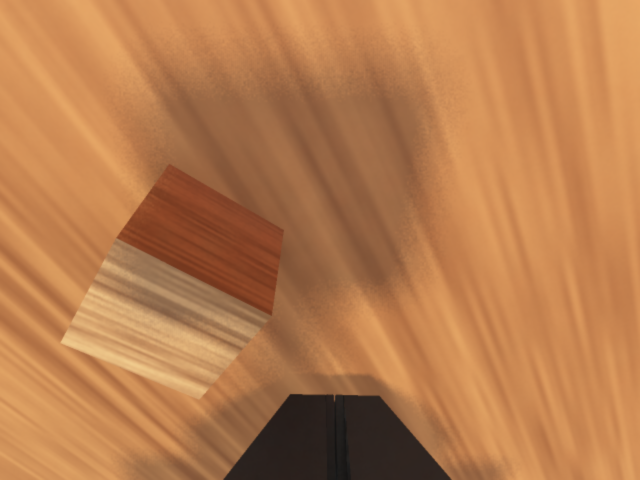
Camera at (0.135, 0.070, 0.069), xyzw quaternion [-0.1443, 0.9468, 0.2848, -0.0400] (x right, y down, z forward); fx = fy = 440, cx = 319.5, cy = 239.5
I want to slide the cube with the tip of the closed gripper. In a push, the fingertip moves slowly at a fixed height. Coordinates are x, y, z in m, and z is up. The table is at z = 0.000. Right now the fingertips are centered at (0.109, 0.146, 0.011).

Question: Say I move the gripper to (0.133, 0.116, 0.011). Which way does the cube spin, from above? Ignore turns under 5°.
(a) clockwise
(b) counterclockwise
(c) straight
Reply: b

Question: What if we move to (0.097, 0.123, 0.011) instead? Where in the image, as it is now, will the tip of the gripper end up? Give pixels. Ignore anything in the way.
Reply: (431, 341)
